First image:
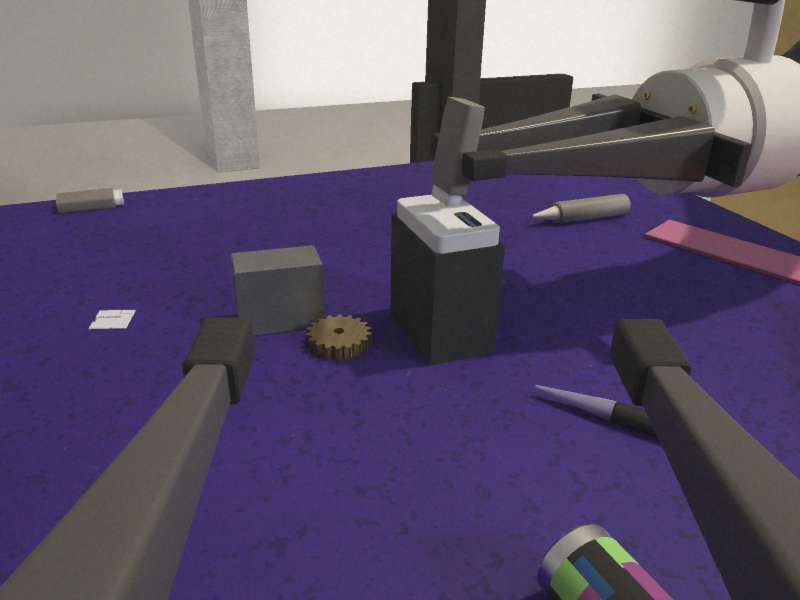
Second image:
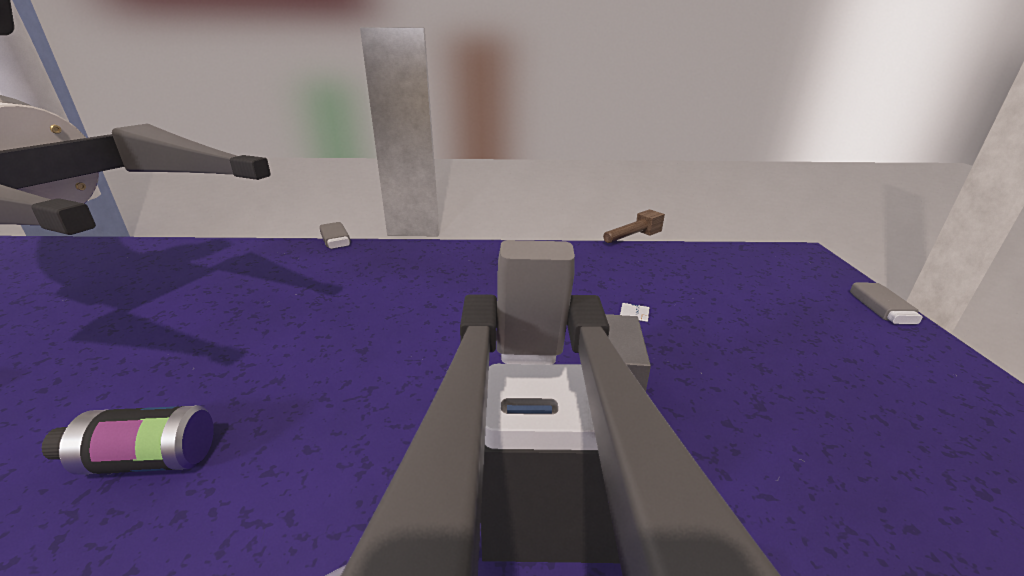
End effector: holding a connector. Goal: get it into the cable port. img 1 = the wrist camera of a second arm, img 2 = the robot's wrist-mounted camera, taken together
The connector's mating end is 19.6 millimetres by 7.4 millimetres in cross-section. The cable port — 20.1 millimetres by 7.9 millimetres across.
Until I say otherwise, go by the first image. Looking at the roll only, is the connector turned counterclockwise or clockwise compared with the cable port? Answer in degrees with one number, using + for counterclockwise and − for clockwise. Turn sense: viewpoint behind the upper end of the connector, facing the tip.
1
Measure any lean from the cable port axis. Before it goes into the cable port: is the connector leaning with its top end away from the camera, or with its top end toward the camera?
away
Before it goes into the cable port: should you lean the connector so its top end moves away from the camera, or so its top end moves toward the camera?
toward
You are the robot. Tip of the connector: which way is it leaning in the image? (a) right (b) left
b
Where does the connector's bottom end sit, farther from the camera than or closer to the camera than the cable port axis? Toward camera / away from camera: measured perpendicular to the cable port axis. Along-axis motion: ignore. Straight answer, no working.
Closer
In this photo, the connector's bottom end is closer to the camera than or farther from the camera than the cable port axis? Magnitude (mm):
Closer, 6.4 mm
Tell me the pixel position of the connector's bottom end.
[445, 201]
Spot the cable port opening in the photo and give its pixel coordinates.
[467, 219]
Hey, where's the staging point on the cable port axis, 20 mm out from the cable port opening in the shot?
[470, 180]
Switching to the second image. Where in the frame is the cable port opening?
[529, 406]
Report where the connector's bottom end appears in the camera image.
[528, 357]
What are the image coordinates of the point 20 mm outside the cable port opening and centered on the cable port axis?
[531, 360]
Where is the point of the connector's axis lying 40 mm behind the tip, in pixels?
[535, 269]
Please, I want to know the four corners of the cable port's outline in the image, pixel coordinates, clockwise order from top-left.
[501, 397], [557, 398], [559, 414], [500, 413]
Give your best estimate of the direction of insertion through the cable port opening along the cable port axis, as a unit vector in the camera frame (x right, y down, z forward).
[-0.01, 0.88, 0.48]
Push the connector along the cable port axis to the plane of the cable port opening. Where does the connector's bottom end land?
[527, 380]
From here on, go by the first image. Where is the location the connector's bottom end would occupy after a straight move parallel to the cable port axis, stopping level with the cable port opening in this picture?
[443, 222]
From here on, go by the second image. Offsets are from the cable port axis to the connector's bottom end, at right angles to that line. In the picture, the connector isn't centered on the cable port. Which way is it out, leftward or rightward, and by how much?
Leftward, 1.0 mm
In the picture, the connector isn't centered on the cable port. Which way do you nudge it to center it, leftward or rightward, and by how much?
Rightward, 1.0 mm
